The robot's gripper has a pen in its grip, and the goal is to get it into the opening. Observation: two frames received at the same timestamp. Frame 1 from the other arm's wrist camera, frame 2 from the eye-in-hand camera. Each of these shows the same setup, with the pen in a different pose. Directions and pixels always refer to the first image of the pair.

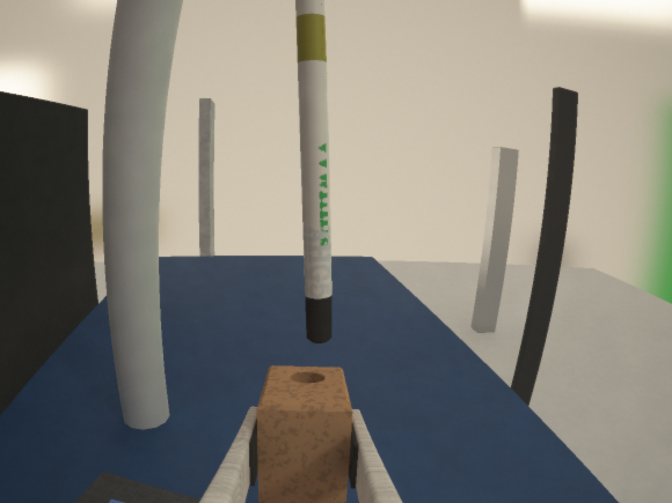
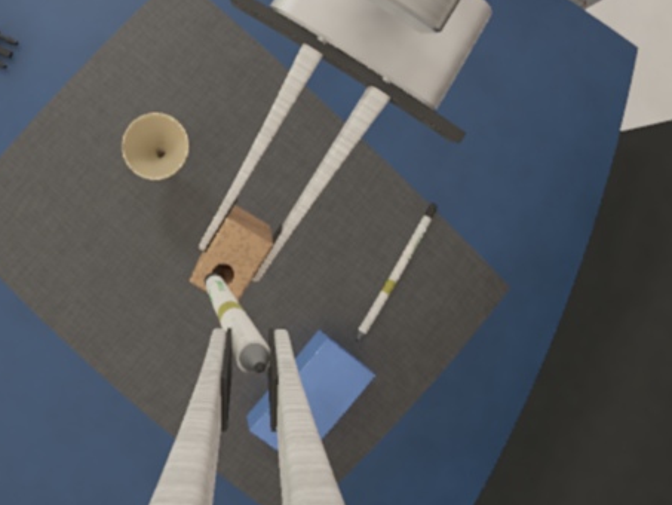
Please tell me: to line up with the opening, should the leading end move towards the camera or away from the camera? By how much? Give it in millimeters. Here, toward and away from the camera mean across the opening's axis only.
Towards, 2.1 mm
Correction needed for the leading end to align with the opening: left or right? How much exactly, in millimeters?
Left, 3.4 mm
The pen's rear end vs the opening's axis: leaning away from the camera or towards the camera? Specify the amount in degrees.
Towards, 10.4°
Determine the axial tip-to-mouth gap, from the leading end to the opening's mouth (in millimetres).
11.1 mm

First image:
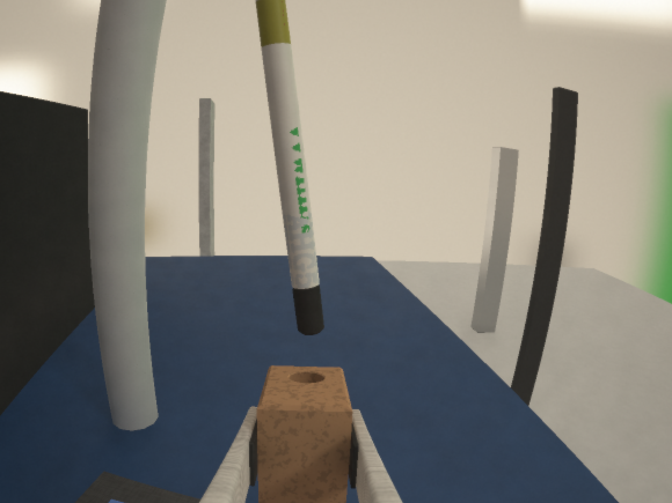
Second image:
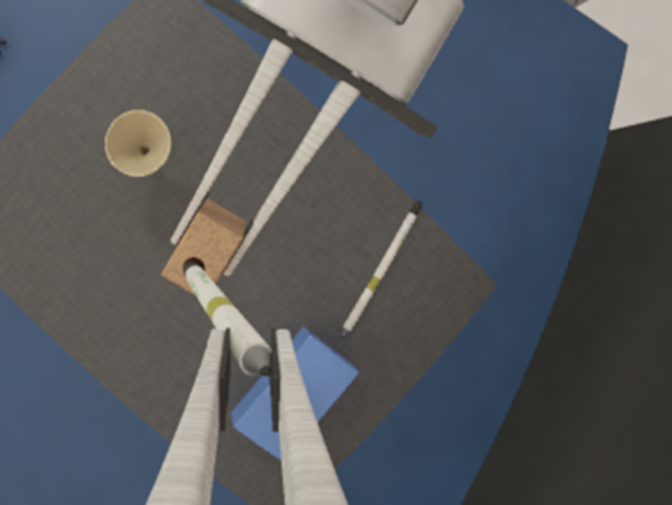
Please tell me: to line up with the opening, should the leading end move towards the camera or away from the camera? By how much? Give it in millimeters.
Away, 2.4 mm
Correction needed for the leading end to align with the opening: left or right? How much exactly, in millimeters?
Left, 1.0 mm
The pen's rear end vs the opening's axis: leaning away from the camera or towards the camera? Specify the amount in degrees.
Towards, 10.6°
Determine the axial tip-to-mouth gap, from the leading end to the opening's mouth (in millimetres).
14.5 mm

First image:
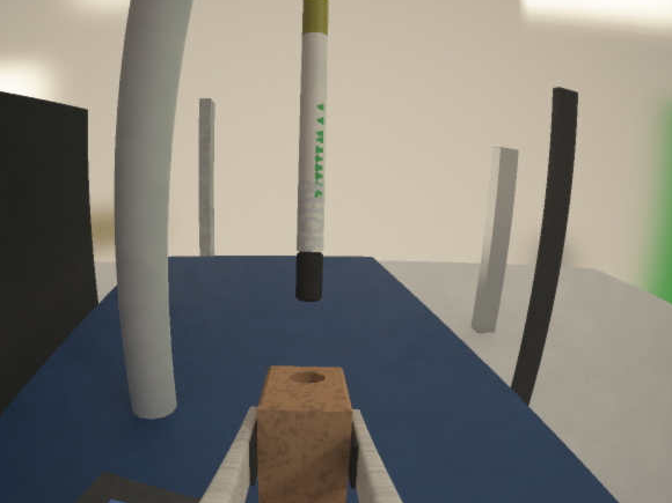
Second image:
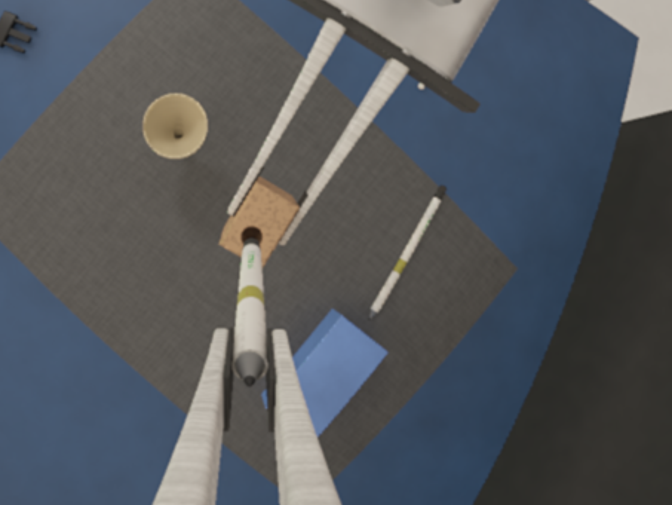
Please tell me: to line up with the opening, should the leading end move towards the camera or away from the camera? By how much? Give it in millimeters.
0.0 mm
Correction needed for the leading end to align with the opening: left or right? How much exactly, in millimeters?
0.0 mm
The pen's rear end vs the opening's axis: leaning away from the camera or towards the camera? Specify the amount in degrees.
0.0°
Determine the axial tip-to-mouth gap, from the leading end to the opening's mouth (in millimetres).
23.1 mm
